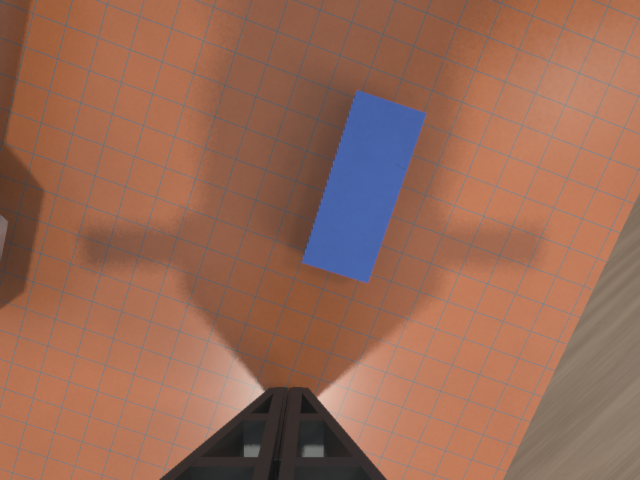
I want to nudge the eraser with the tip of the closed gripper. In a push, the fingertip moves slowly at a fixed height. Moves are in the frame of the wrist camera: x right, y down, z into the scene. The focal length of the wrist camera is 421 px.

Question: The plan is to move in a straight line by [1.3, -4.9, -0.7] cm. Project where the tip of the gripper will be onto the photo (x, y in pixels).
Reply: [331, 251]

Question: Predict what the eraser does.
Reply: It slides along with almost no turn.
